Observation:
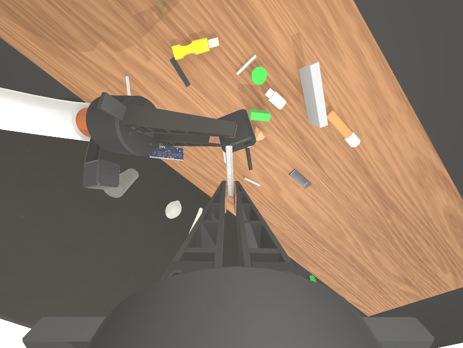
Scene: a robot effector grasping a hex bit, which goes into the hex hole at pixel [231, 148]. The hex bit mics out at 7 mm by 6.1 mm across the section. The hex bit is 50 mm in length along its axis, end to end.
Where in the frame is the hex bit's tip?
(228, 145)

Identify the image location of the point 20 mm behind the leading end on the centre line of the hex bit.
(229, 165)

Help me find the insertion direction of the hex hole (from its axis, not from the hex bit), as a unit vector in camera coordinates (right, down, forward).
[-0.25, -0.93, 0.25]

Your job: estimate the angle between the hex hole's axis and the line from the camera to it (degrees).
67

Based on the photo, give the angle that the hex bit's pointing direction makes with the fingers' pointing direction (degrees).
75

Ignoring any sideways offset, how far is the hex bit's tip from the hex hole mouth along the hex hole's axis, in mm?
1 mm

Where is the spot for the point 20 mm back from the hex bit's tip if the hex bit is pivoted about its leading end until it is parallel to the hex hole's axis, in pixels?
(233, 164)

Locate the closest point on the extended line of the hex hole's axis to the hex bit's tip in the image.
(231, 149)

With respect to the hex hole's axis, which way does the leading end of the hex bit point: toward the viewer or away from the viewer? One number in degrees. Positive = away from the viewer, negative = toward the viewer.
-17

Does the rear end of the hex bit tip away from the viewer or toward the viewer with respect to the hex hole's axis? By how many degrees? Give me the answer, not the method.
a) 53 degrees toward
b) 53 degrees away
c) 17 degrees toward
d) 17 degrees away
d

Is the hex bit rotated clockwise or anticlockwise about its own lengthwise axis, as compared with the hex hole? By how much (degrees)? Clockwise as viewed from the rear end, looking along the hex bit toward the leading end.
Hard to tell from this view: somewhere between 10 degrees clockwise and 56 degrees anticlockwise. I'd look again from closer, or from another side.

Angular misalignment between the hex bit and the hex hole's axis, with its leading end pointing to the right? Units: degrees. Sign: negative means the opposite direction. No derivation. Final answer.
14

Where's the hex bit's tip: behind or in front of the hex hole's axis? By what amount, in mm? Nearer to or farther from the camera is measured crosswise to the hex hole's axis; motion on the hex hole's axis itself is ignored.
Unclear from this view: somewhere between 14 mm in front and 2 mm in front. A closer look or another angle would help.
